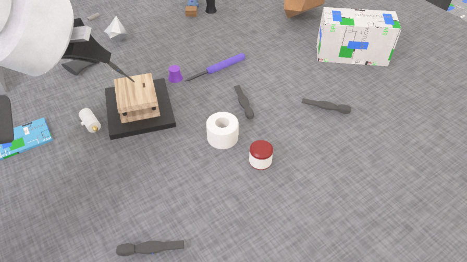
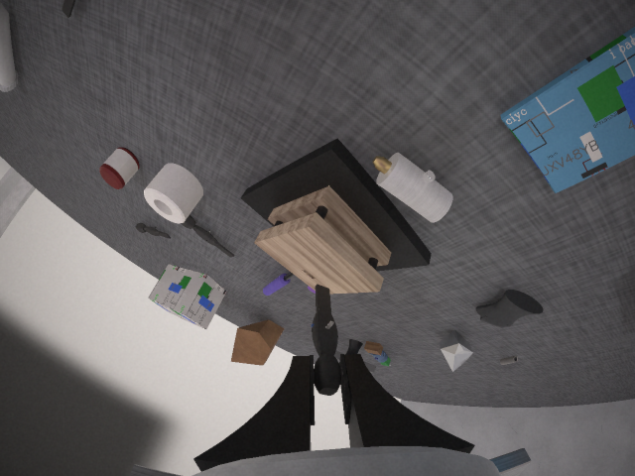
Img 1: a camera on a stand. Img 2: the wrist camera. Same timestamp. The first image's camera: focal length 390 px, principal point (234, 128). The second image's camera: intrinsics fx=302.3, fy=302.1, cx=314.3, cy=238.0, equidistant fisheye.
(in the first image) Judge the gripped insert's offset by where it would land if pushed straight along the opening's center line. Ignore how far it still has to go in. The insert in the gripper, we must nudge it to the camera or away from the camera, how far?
To the camera, 3.5 mm.
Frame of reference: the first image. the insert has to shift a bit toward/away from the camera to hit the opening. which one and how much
toward, 3.5 mm
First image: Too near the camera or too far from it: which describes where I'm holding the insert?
Too far from it.
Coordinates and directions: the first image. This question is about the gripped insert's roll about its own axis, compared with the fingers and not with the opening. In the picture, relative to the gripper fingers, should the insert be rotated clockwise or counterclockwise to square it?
It should be rotated counterclockwise.
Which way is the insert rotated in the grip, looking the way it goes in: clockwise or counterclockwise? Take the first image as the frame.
clockwise
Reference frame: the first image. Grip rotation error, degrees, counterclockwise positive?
-27°
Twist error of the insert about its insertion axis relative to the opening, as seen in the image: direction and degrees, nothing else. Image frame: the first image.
counterclockwise 23°
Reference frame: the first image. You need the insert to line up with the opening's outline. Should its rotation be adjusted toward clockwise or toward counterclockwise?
It should be adjusted toward clockwise.
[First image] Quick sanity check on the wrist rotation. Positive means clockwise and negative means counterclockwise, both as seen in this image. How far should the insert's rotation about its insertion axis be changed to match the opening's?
23°
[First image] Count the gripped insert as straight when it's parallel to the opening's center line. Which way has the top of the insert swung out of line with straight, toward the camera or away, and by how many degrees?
Toward the camera, 2°
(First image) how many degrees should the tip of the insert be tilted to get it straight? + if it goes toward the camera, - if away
+2°
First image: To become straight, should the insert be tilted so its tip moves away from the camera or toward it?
It should be tilted so its tip moves toward the camera.
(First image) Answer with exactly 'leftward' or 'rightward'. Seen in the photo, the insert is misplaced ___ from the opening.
leftward
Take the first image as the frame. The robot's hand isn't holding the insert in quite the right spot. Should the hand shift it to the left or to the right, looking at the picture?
It should shift it to the right.
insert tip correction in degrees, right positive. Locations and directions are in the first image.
-33
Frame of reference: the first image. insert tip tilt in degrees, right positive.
33
